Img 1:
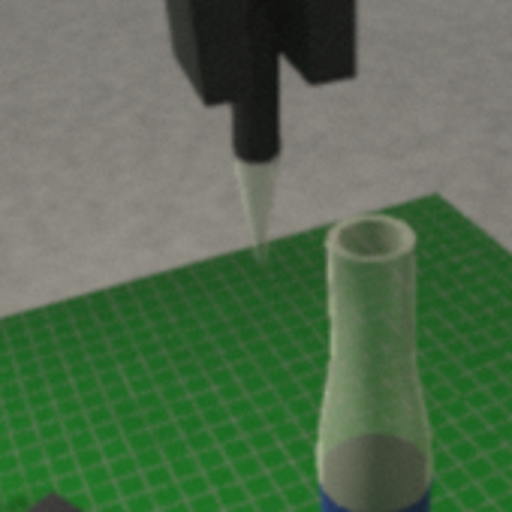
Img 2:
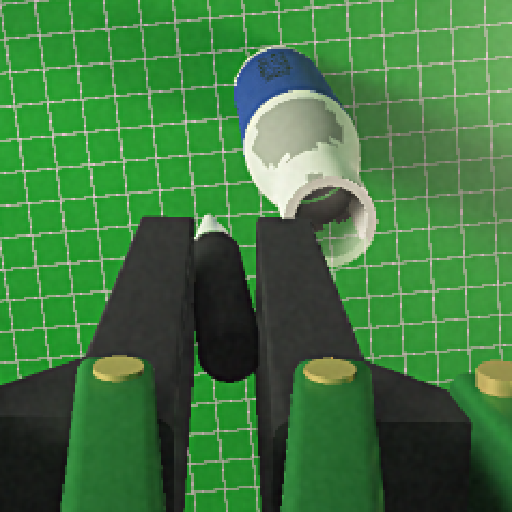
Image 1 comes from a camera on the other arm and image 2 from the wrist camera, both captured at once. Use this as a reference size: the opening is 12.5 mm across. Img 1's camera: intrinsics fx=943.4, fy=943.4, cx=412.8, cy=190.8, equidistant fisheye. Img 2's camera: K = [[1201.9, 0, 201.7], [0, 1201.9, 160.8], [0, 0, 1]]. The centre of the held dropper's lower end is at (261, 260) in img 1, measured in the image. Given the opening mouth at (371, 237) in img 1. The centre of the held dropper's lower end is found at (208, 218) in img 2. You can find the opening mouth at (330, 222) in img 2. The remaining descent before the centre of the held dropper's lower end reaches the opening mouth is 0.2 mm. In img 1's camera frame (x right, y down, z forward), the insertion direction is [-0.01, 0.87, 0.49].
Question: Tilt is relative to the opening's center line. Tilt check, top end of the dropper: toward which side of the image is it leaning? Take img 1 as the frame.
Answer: Right
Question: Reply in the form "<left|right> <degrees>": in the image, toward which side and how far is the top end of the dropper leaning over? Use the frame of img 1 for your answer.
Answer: right 2
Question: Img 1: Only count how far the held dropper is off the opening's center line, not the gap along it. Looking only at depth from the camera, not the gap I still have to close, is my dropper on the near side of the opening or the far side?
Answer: It's on the near side.
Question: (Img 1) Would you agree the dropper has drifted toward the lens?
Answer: Yes
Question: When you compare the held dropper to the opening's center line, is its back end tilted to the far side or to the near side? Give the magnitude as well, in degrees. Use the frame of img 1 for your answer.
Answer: 1° to the far side
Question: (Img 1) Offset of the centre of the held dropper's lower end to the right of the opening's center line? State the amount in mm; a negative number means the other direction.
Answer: -19.8
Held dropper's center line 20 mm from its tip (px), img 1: (257, 158)
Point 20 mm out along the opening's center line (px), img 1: (369, 138)
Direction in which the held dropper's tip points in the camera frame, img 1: [-0.04, 0.88, 0.48]
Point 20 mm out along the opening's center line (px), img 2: (344, 257)
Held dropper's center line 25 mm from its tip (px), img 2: (216, 264)
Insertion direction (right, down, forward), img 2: [0.00, -0.22, 0.97]
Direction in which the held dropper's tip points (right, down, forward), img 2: [-0.04, -0.23, 0.97]
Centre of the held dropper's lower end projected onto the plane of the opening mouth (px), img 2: (208, 218)
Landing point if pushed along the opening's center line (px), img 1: (261, 260)
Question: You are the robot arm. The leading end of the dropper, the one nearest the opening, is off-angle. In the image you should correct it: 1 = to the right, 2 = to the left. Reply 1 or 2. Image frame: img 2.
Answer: 1
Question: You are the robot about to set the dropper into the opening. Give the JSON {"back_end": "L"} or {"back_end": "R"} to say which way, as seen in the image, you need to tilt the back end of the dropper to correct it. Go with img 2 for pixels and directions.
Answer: {"back_end": "L"}
